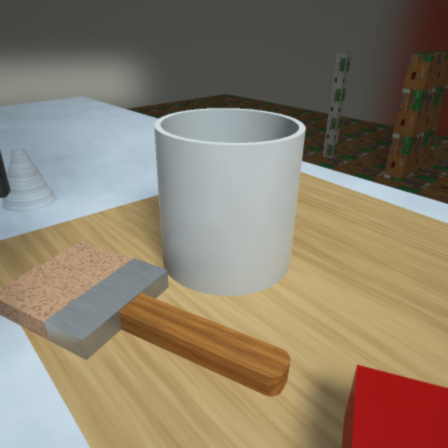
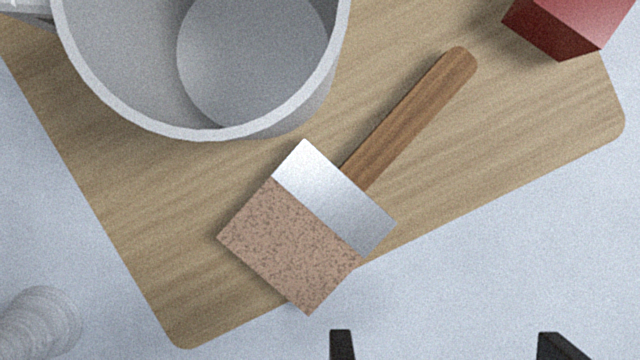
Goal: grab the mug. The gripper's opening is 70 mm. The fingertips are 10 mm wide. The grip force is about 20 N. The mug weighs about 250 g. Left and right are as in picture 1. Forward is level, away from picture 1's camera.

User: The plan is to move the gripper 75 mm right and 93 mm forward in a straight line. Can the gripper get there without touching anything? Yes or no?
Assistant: No
